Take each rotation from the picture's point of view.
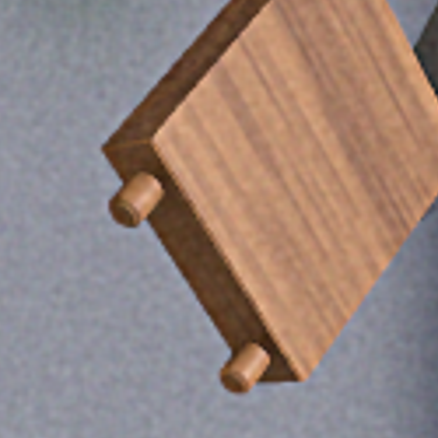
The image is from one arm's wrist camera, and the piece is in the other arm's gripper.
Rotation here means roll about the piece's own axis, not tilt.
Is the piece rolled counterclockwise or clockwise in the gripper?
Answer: Counterclockwise
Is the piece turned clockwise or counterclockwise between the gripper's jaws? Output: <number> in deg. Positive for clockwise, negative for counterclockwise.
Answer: -16
